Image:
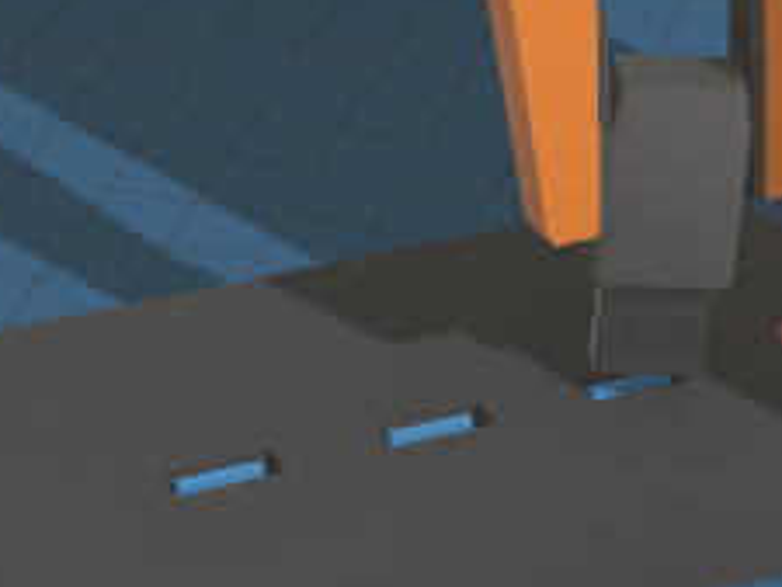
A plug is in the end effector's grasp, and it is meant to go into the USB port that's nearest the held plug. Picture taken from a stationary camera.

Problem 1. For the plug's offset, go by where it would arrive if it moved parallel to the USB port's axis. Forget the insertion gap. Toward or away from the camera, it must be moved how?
Away from the camera

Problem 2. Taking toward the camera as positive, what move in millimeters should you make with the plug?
-1.5 mm

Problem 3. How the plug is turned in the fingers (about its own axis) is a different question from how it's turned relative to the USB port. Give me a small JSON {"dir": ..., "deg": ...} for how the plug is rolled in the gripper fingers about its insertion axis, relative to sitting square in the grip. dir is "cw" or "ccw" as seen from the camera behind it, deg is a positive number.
{"dir": "cw", "deg": 21}

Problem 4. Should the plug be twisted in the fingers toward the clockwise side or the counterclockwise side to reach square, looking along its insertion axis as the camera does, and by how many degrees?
the counterclockwise side, 21 degrees

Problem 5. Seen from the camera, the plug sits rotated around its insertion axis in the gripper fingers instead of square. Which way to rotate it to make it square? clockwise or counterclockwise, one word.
counterclockwise

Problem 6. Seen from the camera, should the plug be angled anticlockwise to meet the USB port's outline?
Yes

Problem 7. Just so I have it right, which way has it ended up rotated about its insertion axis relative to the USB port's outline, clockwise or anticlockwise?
Clockwise

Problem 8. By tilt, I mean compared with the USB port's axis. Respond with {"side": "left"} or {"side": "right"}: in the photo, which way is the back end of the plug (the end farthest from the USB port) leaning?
{"side": "right"}

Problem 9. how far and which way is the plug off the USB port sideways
1.1 mm right
